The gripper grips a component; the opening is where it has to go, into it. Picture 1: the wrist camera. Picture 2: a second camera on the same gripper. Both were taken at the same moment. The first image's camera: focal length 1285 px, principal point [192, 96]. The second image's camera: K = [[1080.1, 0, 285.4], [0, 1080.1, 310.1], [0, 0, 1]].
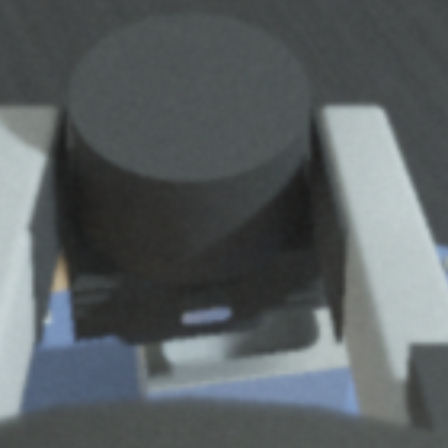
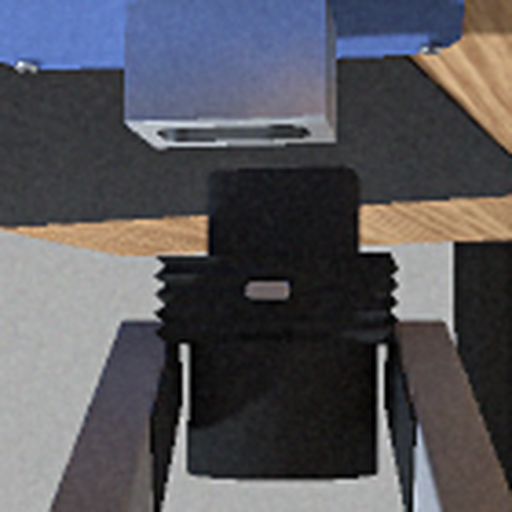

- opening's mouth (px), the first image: [240, 329]
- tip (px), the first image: [189, 312]
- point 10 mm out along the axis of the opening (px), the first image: [242, 291]
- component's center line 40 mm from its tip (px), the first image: [189, 132]
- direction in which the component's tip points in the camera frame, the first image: [0.00, 0.70, 0.72]
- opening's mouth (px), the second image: [234, 133]
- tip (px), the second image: [283, 173]
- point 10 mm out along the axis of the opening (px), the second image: [233, 195]
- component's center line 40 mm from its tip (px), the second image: [282, 425]
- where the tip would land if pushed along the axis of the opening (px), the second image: [283, 132]
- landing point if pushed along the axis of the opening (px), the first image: [189, 337]
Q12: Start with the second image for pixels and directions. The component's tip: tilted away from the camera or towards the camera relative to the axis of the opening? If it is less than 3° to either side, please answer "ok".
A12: ok
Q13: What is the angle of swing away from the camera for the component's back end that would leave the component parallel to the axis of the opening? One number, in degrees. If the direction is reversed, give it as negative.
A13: 0
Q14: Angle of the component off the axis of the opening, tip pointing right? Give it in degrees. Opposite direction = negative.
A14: 0
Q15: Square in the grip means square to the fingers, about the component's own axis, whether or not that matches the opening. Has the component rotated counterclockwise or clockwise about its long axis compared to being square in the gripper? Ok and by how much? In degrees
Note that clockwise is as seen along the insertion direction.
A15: counterclockwise, 9°
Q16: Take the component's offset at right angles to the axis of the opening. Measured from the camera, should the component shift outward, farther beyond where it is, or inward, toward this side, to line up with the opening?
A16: Outward
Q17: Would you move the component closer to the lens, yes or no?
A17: No
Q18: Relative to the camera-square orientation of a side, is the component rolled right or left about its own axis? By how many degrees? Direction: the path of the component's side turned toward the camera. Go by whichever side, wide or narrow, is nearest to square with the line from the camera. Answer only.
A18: left, 9°
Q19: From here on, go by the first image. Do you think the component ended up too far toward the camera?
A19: Yes
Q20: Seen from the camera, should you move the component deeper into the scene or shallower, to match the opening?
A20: Deeper
